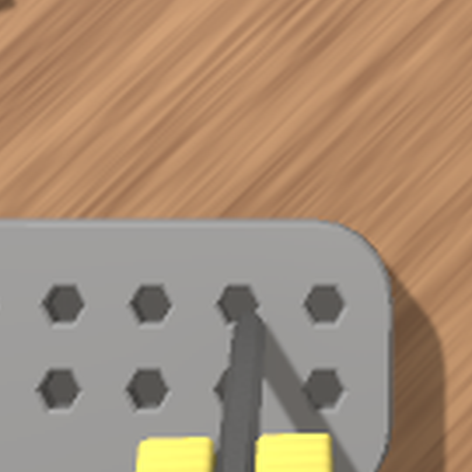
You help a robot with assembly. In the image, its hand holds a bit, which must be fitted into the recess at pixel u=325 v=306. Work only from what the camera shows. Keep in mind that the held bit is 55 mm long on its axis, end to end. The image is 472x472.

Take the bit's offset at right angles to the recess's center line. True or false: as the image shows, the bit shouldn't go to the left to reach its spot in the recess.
True
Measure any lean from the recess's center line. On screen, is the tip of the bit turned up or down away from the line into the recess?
up
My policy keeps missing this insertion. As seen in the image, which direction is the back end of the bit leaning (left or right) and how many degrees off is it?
Right, 2 degrees
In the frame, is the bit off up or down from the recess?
down
